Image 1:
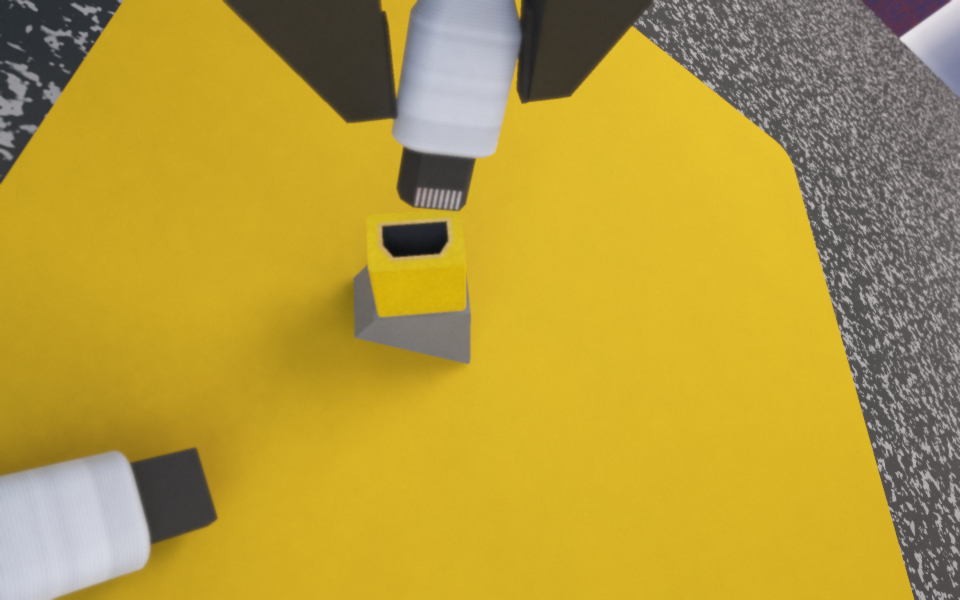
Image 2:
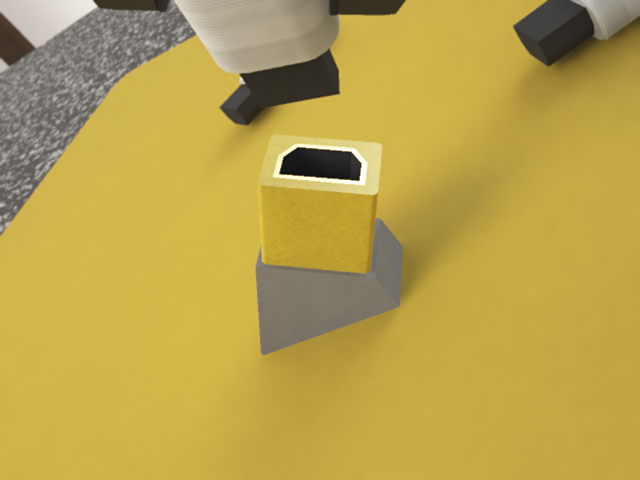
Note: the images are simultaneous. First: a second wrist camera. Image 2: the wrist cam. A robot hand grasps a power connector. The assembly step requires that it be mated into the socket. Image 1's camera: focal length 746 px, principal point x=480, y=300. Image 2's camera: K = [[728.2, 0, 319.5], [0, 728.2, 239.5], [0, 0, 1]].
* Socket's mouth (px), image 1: x=415, y=239
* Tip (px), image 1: x=432, y=200
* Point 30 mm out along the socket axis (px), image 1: x=405, y=134
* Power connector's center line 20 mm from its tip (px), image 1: x=453, y=94
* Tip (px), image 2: x=300, y=82
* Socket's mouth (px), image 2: x=321, y=163
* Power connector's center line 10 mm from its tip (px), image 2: x=279, y=42
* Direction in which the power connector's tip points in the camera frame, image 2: [0.27, 0.37, 0.89]
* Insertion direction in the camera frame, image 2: [-0.02, 0.73, 0.69]
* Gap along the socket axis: 14 mm
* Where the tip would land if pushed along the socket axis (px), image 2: x=300, y=155
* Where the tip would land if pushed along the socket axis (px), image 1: x=434, y=244
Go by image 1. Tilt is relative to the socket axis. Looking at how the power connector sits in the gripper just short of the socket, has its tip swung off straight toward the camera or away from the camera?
Its tip has swung 25.9° toward the camera.
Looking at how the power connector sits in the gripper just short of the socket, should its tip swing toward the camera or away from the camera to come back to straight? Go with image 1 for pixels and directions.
Its tip should swing 25.9° away from the camera.
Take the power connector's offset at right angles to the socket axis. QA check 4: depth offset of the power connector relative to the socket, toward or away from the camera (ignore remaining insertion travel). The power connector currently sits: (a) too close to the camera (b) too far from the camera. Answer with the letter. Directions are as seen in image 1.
a
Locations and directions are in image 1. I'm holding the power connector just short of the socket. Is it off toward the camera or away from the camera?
It's off toward the camera.
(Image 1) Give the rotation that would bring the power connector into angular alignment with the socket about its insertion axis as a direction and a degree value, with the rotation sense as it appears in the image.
clockwise 5.0 deg
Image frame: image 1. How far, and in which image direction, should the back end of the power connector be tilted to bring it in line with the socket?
13.8° to the left
